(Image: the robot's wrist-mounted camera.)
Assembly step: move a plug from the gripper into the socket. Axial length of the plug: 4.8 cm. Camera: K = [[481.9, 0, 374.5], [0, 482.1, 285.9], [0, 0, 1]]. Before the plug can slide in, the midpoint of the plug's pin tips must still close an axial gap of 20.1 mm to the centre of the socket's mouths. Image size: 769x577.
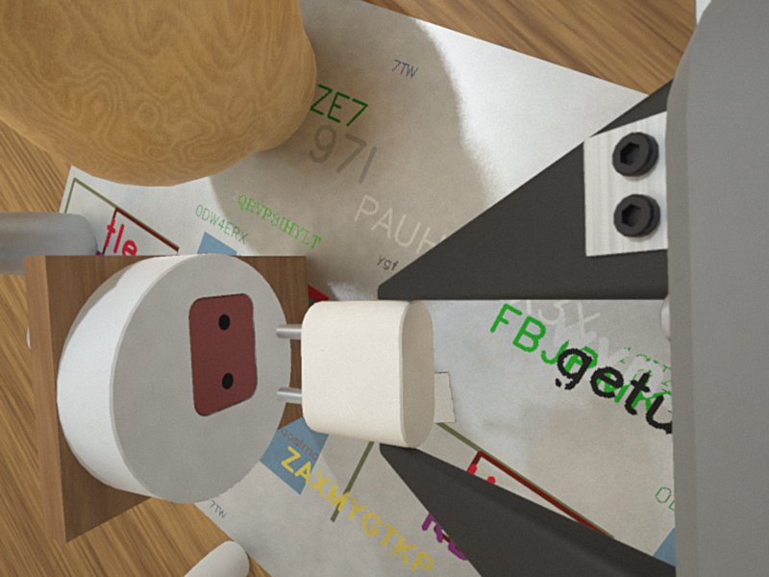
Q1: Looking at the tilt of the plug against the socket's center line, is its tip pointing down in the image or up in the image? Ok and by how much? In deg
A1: Up, 1 degree

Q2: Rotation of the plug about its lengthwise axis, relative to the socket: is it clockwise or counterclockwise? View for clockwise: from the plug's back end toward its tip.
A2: Clockwise

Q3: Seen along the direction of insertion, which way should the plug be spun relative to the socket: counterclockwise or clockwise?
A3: It should be spun counterclockwise.

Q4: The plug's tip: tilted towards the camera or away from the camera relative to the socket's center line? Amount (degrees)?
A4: Away, 7 degrees

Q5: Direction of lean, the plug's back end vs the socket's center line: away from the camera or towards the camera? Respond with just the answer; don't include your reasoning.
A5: Towards

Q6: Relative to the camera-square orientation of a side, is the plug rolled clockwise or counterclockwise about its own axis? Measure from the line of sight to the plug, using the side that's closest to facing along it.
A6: Counterclockwise

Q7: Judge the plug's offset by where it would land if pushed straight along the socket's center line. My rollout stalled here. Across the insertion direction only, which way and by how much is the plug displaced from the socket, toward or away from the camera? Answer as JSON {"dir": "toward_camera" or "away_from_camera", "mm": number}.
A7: {"dir": "away_from_camera", "mm": 2}

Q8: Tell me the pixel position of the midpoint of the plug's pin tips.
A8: (280, 362)

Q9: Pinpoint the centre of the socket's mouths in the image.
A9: (226, 351)

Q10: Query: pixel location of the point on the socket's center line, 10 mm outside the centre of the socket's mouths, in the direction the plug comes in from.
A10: (250, 352)

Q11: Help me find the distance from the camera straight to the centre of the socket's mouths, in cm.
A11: 16.3 cm

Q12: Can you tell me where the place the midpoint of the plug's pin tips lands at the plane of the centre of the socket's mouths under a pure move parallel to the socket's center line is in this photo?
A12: (229, 359)
